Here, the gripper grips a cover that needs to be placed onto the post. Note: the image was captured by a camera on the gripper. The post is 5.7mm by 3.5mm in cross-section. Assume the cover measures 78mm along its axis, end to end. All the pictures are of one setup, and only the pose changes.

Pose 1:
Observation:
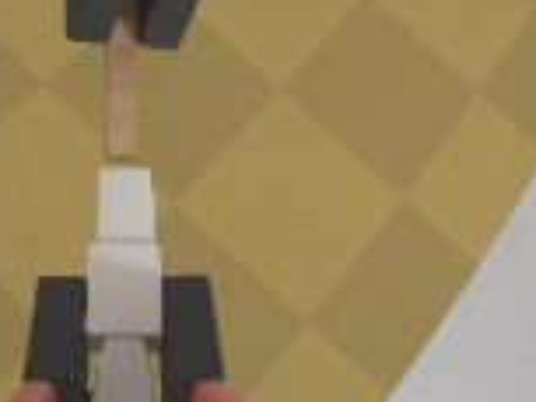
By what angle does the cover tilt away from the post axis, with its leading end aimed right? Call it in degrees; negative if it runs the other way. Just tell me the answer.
0
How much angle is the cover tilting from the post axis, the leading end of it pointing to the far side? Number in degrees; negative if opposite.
19
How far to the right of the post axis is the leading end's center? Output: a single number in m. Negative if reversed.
0.0010
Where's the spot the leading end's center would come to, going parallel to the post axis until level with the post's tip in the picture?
(124, 158)

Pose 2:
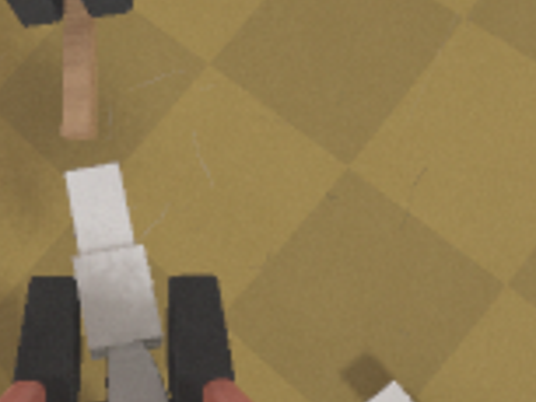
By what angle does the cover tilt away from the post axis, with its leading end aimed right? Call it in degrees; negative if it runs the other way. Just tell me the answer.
-10
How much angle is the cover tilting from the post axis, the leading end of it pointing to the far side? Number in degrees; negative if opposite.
11
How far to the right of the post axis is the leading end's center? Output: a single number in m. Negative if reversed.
0.0027
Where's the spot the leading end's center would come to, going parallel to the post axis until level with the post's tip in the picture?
(92, 139)

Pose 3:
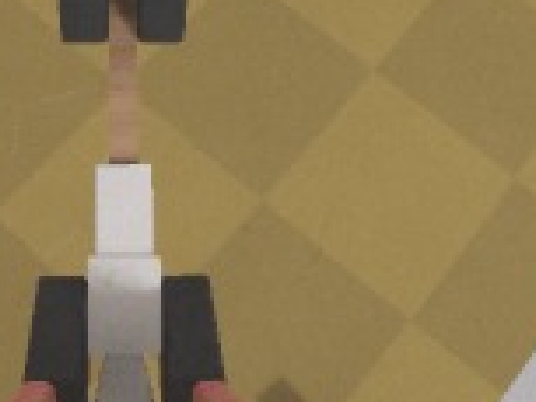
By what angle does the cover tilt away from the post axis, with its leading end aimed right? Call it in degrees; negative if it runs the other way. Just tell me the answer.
0
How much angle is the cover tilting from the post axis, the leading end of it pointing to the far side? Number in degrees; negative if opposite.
0
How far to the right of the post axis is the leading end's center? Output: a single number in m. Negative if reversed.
0.0000
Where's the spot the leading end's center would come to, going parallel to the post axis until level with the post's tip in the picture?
(123, 164)

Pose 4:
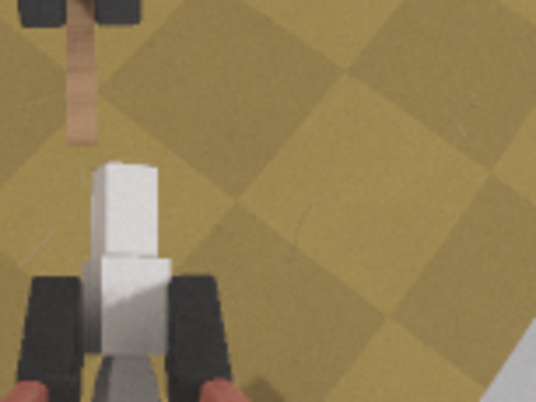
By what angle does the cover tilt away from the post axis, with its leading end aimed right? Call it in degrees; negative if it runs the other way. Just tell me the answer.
1
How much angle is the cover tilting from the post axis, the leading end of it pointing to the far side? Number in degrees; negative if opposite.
-3
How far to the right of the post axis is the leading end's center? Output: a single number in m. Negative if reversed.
0.0079
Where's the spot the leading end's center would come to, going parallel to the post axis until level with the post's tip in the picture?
(123, 143)

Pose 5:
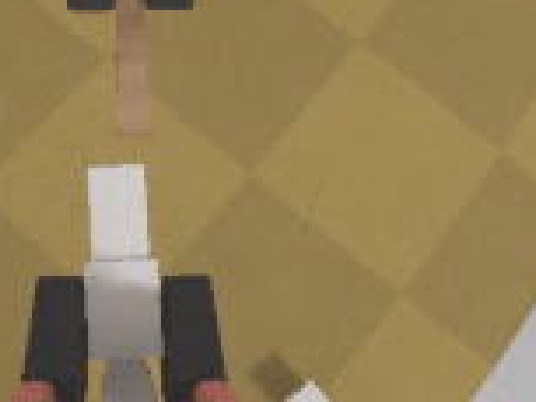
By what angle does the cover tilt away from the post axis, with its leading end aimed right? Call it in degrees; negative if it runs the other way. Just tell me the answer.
-2
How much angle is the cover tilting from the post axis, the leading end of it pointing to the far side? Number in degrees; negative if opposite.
-3
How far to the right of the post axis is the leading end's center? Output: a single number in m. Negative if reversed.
-0.0035
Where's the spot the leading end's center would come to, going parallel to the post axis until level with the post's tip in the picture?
(114, 140)

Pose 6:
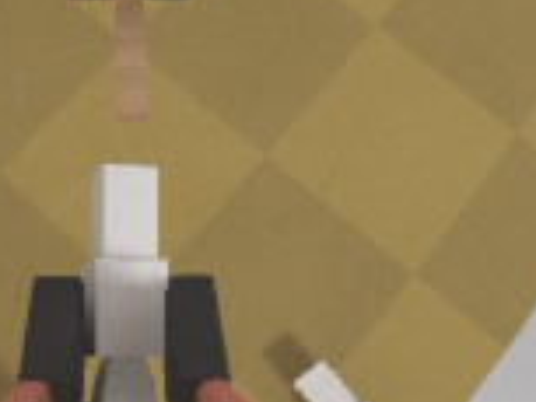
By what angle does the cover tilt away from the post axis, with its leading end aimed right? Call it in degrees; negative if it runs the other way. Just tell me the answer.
1
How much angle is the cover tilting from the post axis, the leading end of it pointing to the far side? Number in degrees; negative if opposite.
0
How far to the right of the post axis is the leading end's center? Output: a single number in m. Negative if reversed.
-0.0014
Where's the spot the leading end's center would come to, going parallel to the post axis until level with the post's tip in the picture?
(124, 118)

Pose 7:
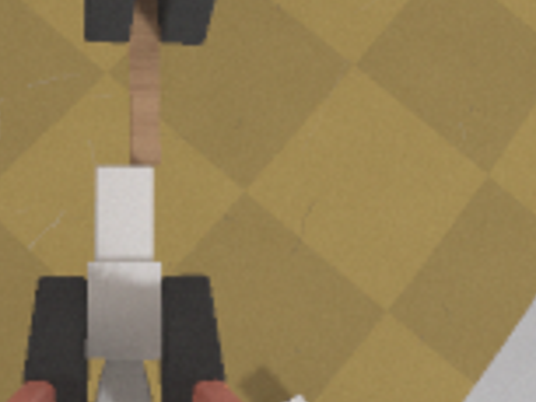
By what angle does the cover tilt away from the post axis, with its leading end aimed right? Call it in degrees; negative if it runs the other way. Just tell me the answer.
0
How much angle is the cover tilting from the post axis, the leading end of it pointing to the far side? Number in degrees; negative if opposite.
-3
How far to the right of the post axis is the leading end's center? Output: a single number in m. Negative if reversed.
-0.0039
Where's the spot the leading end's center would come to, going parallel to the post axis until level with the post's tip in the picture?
(124, 160)

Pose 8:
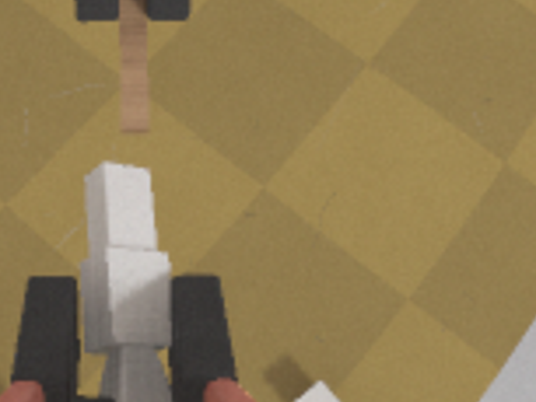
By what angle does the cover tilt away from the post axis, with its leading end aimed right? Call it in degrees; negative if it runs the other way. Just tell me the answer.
-3
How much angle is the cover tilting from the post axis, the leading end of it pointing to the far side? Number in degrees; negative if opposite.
8
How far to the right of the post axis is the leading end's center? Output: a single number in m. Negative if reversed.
-0.0039
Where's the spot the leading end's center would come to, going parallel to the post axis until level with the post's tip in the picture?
(116, 124)
